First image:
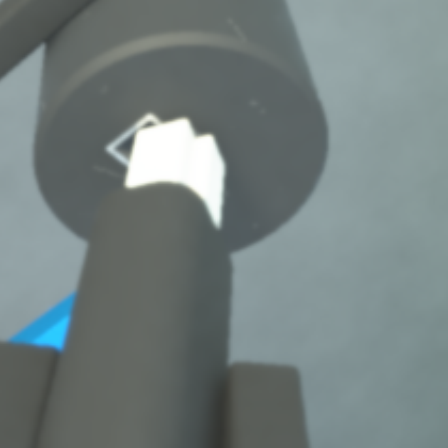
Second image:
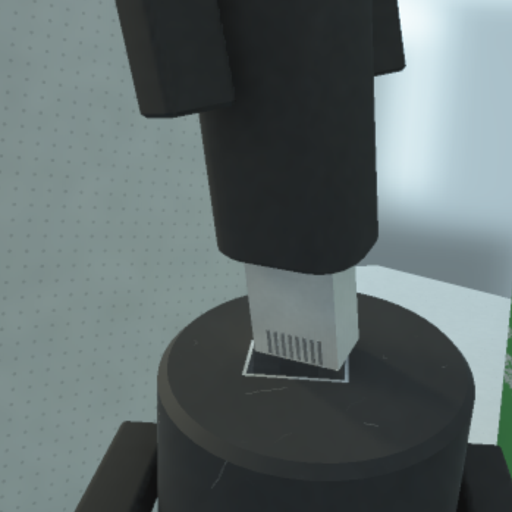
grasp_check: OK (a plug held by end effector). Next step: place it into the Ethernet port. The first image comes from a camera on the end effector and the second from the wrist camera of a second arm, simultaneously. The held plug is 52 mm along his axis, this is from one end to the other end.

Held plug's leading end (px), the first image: (177, 159)
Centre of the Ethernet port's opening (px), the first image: (161, 158)
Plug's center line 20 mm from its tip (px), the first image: (161, 270)
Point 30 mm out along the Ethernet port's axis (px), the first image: (176, 345)
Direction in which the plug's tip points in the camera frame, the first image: [0.04, -0.47, 0.88]
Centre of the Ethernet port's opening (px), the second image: (297, 360)
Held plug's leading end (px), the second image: (307, 346)
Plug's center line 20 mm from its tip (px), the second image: (295, 204)
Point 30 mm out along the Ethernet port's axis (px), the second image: (314, 127)
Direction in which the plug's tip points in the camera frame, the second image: [0.04, 0.93, 0.38]
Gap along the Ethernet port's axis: 1.0 mm
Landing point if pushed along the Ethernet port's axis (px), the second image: (307, 352)
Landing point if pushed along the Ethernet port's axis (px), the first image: (177, 154)

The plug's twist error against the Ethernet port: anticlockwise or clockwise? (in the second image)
The twist error is clockwise.

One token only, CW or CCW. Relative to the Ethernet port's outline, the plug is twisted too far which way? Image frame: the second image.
CW

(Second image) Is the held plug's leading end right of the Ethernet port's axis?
Yes

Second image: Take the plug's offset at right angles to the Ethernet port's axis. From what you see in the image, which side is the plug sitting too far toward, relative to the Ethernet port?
The right

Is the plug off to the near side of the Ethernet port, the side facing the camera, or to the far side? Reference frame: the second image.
far

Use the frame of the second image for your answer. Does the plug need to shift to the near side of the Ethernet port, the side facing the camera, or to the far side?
near

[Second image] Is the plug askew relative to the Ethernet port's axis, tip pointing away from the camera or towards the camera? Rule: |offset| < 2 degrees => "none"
Away

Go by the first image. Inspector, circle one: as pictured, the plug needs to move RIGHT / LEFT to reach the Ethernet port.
Left

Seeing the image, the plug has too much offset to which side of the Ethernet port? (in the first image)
The right

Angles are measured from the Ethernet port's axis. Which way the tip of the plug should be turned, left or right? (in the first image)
It should be turned to the left.

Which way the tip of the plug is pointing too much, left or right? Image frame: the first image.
It points too much to the right.
